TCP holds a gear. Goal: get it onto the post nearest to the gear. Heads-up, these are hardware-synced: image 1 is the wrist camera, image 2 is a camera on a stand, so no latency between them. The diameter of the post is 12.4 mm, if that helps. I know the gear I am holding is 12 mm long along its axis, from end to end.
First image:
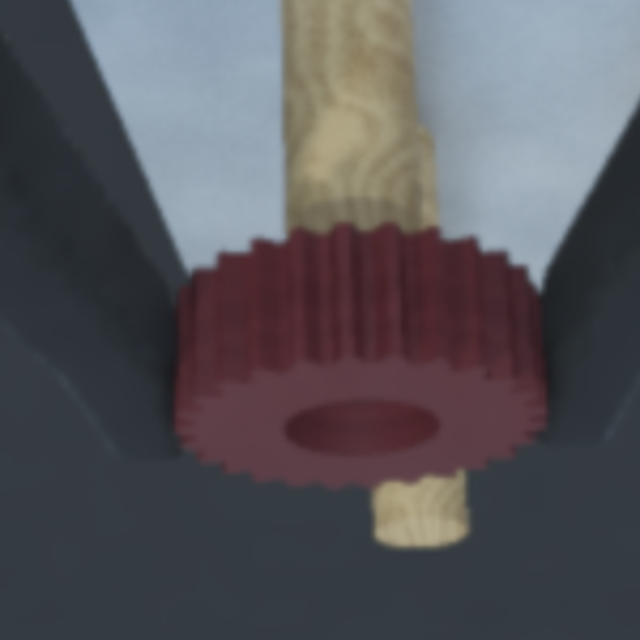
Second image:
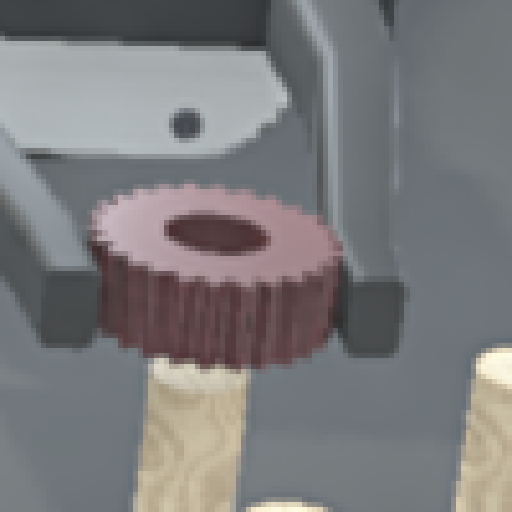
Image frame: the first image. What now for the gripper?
It's lined up and straight, so guide it straight on.
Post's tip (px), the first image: [353, 230]
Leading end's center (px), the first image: [357, 305]
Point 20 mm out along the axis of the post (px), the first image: [361, 440]
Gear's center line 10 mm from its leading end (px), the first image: [361, 411]
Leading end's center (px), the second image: [206, 318]
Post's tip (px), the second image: [199, 372]
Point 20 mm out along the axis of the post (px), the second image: [217, 225]
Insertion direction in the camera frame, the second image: [-0.10, 0.89, 0.44]
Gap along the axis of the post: 7.4 mm
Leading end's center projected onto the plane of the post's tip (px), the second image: [200, 372]
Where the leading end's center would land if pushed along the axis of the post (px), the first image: [354, 230]
